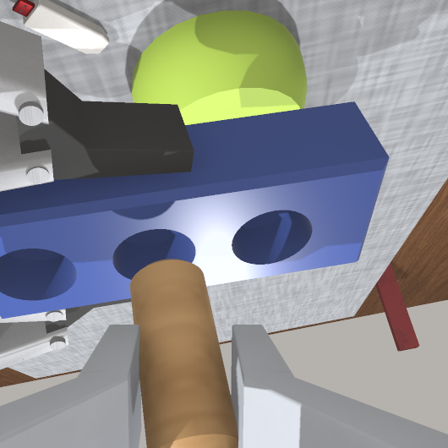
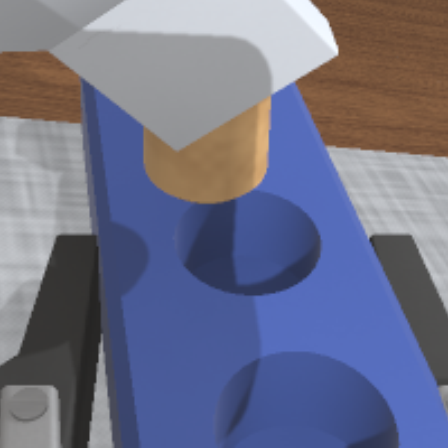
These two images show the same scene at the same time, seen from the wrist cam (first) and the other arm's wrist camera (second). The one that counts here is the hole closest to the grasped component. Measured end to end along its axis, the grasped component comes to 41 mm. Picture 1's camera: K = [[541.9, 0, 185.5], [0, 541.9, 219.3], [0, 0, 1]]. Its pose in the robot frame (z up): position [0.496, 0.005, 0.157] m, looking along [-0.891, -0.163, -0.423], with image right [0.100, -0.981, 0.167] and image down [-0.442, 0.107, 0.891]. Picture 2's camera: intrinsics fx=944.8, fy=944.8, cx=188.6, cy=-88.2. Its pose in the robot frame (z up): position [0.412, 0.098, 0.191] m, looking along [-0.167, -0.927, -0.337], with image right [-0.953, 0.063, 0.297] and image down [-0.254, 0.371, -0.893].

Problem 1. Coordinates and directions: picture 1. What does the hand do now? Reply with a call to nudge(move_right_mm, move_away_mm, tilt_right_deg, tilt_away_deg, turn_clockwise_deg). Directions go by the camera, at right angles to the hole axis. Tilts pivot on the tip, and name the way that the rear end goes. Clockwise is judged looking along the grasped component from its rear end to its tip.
nudge(-2.0, 5.9, 0, 0, 0)
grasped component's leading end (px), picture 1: (166, 277)
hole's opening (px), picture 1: (154, 257)
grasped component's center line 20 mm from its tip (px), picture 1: (179, 356)
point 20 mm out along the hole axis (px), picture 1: (164, 325)
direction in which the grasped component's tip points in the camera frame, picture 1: [-0.15, -0.73, 0.67]
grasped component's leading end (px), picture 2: (205, 169)
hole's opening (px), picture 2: (247, 238)
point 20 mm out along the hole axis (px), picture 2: (252, 123)
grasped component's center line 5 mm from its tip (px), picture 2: (205, 140)
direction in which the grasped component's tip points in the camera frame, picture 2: [-0.01, 0.91, 0.40]
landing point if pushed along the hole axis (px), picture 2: (203, 233)
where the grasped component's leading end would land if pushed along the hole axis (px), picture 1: (160, 240)
